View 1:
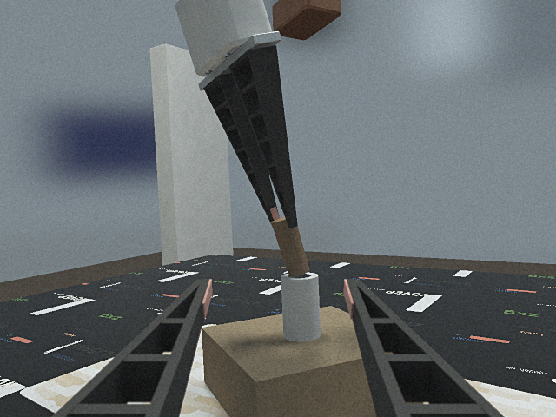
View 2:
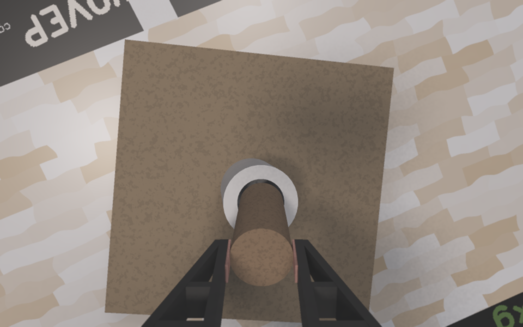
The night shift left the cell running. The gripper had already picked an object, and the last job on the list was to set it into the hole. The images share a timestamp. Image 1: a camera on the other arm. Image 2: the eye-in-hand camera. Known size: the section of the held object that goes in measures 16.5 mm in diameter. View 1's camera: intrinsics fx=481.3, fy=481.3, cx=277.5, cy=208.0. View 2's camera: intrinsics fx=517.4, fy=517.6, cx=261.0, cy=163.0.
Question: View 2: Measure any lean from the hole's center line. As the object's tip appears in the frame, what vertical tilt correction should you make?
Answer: Tip tilted down
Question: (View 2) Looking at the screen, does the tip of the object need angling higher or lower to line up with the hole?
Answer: Lower
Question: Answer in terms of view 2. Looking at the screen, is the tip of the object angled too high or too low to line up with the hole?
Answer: Too high
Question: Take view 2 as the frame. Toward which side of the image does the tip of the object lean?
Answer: Right
